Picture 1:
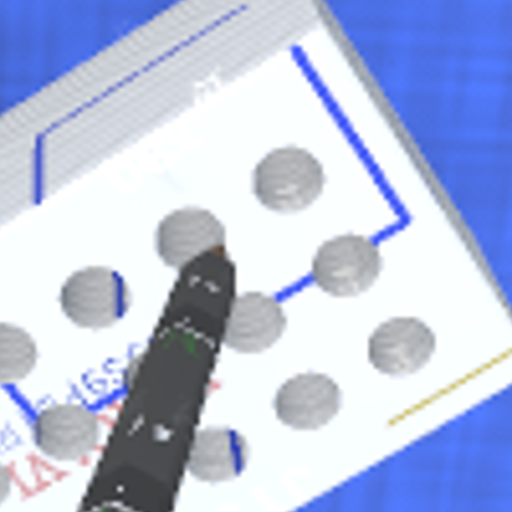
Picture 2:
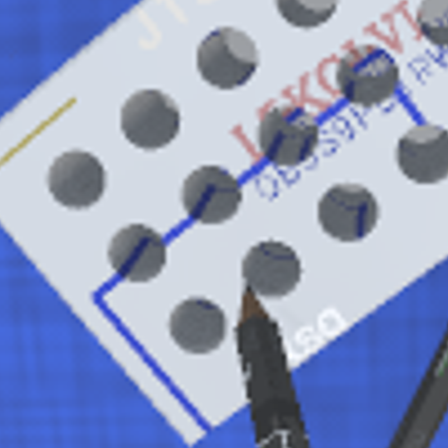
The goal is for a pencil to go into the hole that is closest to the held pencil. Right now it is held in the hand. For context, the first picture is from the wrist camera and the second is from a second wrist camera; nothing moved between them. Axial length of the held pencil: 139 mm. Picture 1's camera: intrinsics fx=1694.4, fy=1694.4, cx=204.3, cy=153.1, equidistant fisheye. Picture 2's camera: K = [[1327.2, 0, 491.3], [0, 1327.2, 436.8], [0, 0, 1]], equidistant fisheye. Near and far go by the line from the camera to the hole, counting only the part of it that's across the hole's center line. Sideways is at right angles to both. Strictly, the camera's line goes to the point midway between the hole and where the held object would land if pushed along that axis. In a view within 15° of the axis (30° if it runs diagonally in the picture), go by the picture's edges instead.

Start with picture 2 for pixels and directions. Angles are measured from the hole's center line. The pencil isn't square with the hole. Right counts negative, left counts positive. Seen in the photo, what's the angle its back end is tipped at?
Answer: -14°
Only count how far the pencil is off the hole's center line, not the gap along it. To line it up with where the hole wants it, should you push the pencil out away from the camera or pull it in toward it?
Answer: Pull in
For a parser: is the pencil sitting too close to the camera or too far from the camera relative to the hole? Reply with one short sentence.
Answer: It is too far from the camera.
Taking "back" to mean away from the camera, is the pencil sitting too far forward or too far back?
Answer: too far back
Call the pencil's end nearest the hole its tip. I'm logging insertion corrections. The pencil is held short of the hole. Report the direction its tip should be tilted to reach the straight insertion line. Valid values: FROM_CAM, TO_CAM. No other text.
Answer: FROM_CAM
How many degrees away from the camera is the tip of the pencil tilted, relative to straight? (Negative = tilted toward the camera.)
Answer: -6°
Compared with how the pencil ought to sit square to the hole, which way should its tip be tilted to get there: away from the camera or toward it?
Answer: Away from the camera
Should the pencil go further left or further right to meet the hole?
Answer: right
